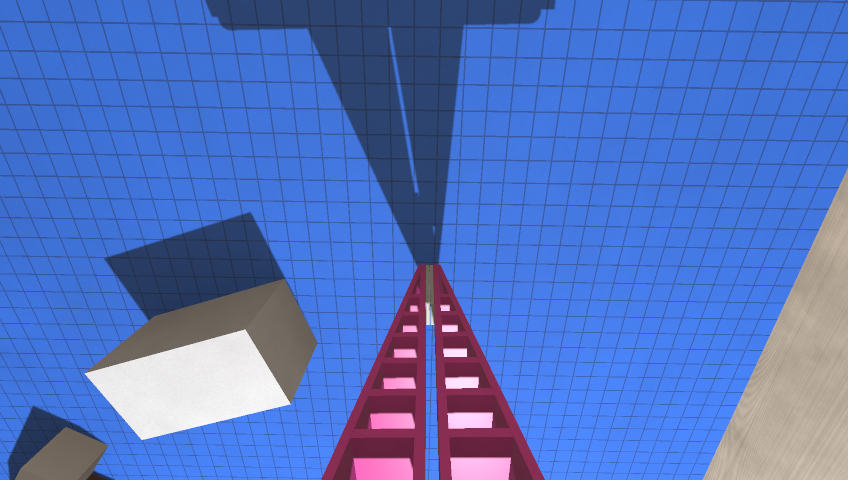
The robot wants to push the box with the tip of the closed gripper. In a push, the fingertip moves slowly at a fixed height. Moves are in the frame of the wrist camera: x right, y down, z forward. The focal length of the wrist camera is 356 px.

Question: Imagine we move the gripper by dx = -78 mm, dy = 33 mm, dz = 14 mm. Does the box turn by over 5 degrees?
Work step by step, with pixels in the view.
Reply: The push goes from [429, 274] to [258, 344].
In the view, it goes mostly left.
The center of mass is at [216, 356]. Projected to the push's height, it's at [230, 337].
The push's line passes below the center of mass.
Pushing left, below the center of mass, turns it clockwise.
Answer: Yes.

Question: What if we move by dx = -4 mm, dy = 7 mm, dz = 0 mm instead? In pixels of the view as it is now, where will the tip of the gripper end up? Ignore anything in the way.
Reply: [419, 291]

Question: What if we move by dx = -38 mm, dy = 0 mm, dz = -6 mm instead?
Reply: [335, 275]
